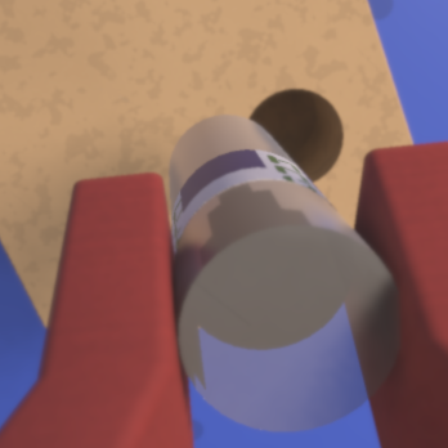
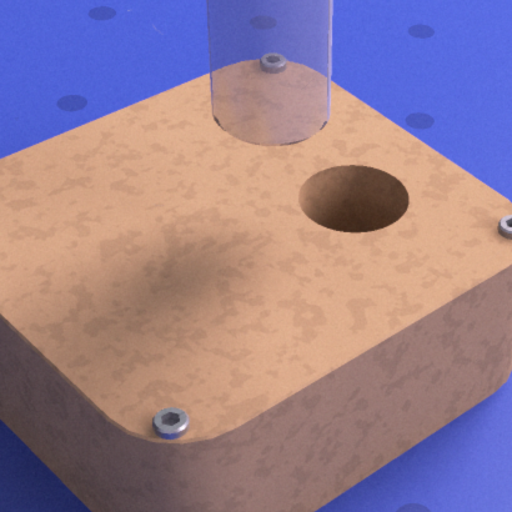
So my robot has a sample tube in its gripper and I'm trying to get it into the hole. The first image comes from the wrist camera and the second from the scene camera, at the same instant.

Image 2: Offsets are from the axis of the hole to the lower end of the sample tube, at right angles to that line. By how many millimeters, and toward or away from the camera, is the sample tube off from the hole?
5 mm toward the camera.

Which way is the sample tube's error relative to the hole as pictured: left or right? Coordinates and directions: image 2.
Left

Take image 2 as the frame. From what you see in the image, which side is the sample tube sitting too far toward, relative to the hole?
The left
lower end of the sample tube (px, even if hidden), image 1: [224, 170]
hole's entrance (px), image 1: [293, 139]
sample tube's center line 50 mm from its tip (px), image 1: [273, 290]
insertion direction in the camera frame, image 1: [-0.01, -0.30, 0.95]
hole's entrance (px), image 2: [354, 197]
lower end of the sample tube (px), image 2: [271, 116]
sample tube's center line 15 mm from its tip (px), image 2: [270, 24]
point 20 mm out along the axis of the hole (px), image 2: [355, 91]
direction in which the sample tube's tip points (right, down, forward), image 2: [-0.10, 0.72, 0.69]
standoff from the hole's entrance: 19 mm
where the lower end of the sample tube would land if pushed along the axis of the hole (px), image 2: [275, 218]
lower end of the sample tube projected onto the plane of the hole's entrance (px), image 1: [218, 146]
